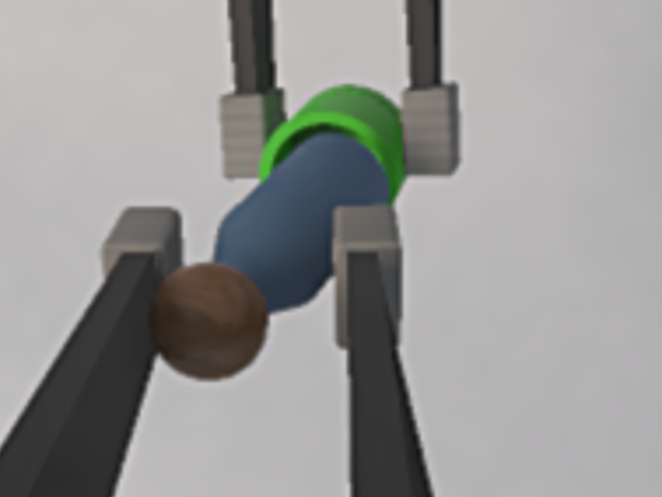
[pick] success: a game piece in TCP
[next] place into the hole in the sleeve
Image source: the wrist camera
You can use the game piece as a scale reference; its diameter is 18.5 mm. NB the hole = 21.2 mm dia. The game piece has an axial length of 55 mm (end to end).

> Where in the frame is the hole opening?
(327, 180)
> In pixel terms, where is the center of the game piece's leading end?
(339, 182)
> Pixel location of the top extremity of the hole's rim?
(327, 123)
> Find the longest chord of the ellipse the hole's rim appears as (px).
118
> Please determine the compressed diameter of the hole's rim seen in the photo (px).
109
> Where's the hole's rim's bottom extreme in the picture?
(327, 235)
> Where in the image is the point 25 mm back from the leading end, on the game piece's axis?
(277, 248)
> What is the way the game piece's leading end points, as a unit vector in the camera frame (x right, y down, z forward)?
[0.39, -0.33, 0.86]
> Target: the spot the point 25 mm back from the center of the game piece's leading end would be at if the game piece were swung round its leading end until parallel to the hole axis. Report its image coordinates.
(306, 231)
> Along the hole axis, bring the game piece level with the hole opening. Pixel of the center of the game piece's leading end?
(345, 173)
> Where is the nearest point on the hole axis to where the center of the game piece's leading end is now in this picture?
(321, 189)
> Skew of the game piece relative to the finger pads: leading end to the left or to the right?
Right
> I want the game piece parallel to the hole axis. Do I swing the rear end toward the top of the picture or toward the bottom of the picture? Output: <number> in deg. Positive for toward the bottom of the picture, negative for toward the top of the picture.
-8
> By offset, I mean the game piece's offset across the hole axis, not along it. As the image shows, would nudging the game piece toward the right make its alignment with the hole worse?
Yes
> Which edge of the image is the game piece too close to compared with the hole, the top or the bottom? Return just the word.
top
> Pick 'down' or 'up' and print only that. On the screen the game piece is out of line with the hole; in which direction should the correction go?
down
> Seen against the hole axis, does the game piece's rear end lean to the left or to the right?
Left
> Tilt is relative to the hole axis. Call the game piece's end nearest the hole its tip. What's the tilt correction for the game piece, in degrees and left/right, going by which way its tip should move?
11° left
